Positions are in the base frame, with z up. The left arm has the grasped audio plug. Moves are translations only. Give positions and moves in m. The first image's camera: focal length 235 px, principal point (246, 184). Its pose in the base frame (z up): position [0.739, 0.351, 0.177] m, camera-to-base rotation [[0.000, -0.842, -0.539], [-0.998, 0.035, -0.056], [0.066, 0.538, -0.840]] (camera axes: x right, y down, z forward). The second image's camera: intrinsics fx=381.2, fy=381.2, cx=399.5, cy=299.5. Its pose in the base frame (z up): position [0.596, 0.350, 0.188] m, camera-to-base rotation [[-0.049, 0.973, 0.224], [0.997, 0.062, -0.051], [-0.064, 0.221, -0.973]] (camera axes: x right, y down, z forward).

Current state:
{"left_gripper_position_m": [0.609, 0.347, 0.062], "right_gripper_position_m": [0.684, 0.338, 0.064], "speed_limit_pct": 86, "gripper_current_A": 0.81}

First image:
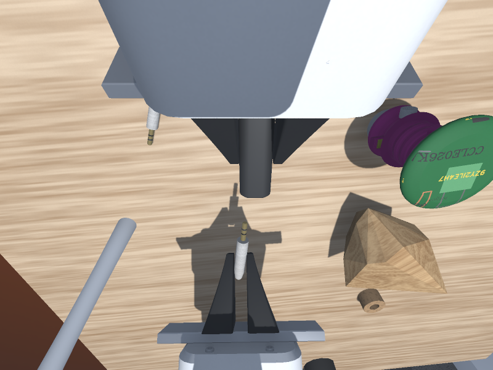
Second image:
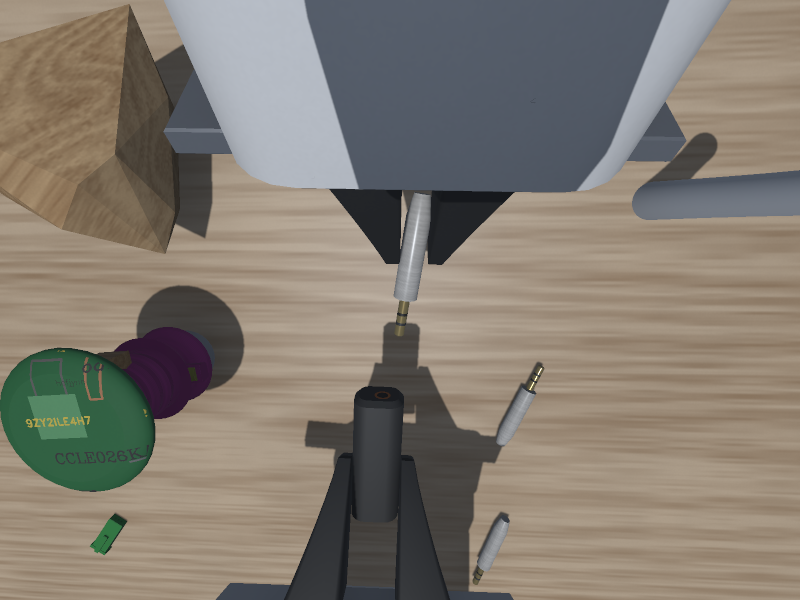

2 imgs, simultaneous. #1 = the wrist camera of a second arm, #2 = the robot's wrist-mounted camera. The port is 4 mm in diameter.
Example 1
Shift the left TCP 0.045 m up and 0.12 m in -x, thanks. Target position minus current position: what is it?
[-0.120, 0.000, 0.045]
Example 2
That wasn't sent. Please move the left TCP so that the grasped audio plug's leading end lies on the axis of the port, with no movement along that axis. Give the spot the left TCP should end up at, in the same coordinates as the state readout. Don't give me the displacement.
[0.609, 0.342, 0.063]
